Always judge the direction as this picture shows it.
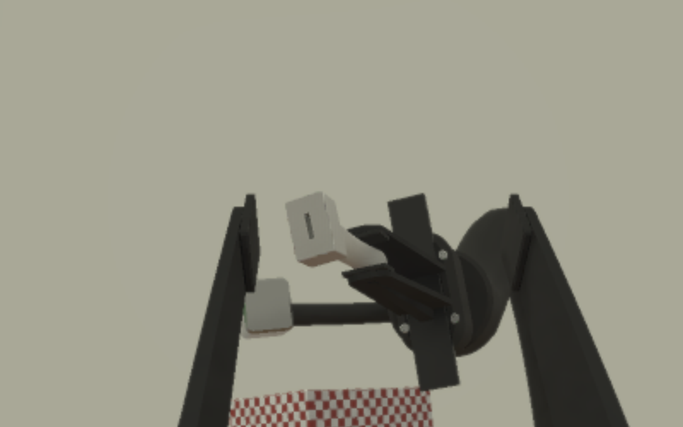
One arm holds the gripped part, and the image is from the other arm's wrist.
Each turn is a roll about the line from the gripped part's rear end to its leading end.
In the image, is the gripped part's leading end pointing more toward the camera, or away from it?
Toward

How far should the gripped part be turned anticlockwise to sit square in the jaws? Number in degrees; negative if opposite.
-4
